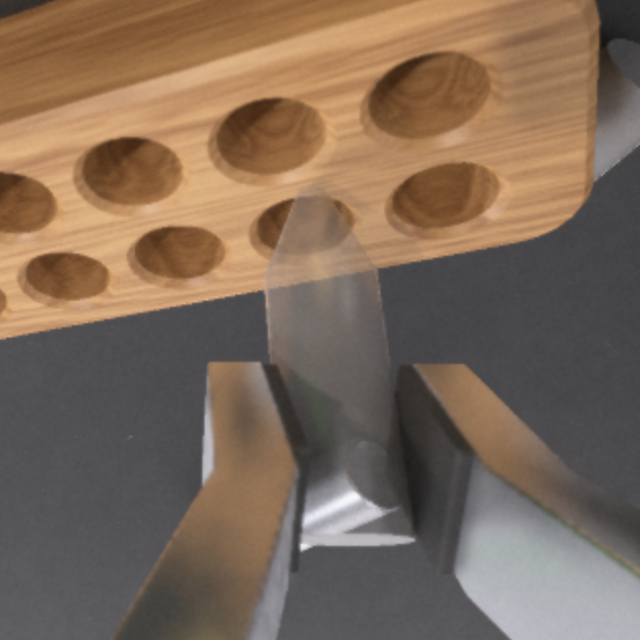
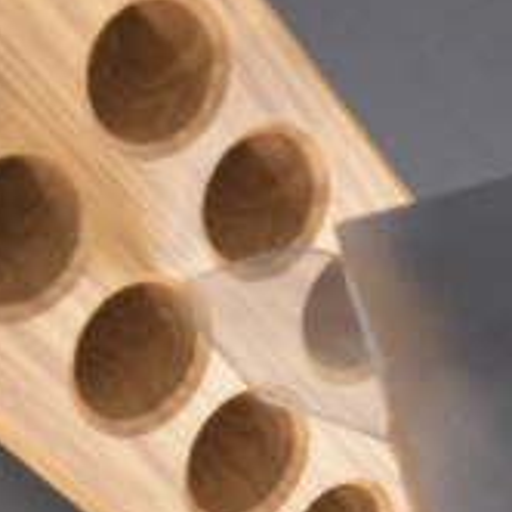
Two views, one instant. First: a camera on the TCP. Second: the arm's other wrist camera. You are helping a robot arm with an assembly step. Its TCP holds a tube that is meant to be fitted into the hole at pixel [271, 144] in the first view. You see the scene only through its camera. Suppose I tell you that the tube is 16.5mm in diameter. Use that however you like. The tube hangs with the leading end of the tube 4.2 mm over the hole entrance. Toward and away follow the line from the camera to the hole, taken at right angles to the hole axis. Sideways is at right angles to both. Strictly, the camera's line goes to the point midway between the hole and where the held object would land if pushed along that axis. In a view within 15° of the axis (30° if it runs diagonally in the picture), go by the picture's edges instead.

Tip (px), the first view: (311, 191)
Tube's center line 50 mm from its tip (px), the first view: (346, 527)
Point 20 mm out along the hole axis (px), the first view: (282, 245)
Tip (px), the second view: (189, 294)
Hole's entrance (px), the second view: (143, 356)
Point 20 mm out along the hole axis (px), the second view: (244, 429)
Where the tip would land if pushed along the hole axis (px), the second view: (169, 282)
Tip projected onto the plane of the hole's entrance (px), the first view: (308, 172)
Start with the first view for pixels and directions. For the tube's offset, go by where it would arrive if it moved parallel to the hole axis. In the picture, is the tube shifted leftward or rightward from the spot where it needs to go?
It's shifted rightward.
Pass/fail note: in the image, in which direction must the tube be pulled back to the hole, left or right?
Left
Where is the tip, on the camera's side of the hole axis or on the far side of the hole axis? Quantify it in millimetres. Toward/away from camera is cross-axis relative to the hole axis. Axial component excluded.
Far side, 7.5 mm
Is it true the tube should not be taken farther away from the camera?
Yes
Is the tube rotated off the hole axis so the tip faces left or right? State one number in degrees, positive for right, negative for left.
2
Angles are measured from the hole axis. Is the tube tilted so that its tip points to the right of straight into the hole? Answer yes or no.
yes
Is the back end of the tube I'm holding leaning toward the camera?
No.
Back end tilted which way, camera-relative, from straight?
Away from the camera.
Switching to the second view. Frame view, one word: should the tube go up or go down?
down
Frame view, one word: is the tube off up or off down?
up
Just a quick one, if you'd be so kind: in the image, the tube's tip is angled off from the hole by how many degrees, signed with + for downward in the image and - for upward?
+11°
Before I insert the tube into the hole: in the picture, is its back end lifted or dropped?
Lifted
